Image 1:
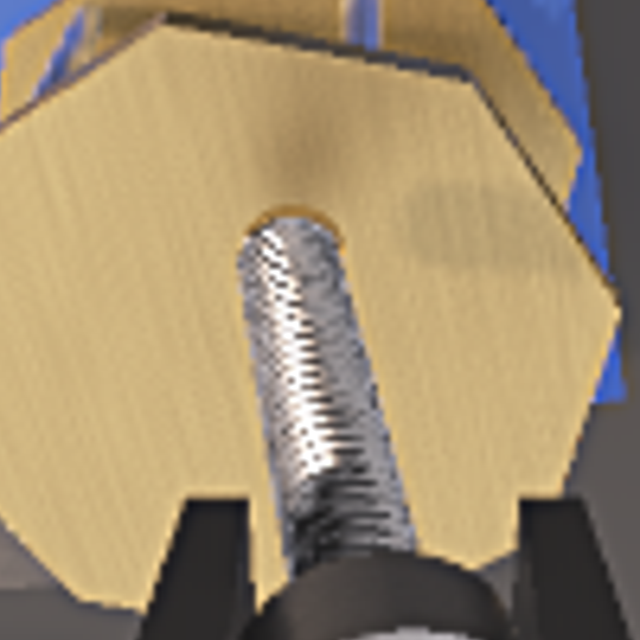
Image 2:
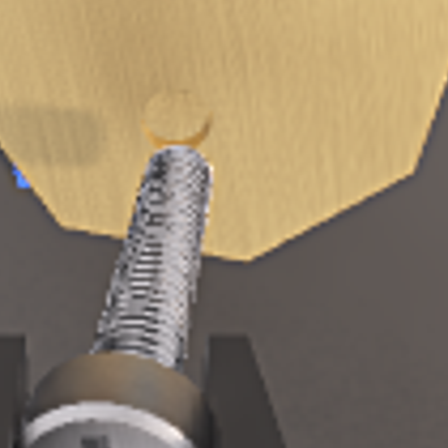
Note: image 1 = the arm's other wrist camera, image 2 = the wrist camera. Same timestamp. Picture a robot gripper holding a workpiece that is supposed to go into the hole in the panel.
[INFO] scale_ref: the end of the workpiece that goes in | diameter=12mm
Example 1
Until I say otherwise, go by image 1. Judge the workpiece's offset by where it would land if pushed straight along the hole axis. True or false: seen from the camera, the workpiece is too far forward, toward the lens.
True
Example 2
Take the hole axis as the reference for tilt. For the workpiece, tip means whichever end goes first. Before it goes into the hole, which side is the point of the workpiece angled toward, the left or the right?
It's angled toward the left.
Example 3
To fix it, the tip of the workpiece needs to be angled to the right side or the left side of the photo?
It needs to be angled to the right side.
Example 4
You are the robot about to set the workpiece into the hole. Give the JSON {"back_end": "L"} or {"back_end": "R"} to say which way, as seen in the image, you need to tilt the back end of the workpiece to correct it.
{"back_end": "L"}
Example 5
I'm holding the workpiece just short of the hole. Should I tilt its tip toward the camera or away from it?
Toward the camera.
